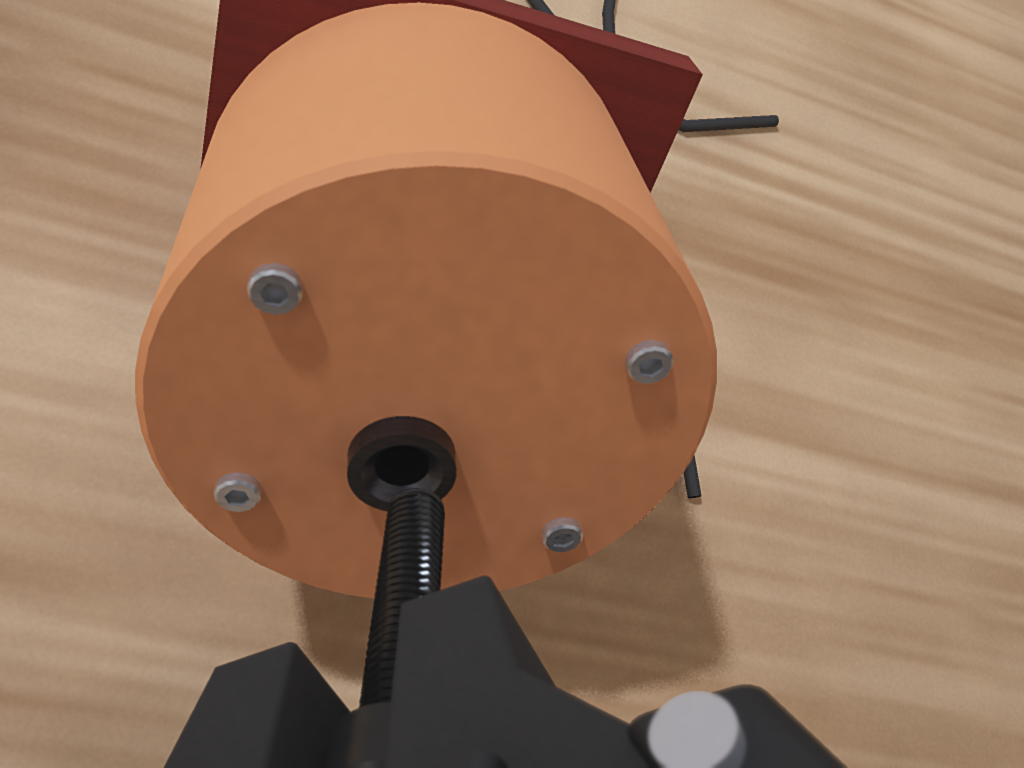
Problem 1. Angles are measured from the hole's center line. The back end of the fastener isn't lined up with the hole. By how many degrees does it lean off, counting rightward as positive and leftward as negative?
-5.5°

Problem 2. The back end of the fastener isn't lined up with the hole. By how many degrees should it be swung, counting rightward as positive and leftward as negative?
+5.5°

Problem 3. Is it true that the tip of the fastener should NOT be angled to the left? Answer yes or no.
no

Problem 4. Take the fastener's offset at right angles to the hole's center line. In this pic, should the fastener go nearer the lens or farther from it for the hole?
Farther

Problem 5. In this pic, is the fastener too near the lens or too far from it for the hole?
Too near

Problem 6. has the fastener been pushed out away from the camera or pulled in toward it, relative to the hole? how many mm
pulled in toward the camera, 2.5 mm

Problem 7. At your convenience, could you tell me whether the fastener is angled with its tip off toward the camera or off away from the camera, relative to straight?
Away

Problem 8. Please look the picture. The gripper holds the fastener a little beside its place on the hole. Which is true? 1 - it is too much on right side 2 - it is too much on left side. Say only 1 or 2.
1

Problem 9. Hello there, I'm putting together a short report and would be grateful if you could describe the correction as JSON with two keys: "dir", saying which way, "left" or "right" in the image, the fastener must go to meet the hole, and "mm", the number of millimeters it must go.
{"dir": "left", "mm": 1.4}
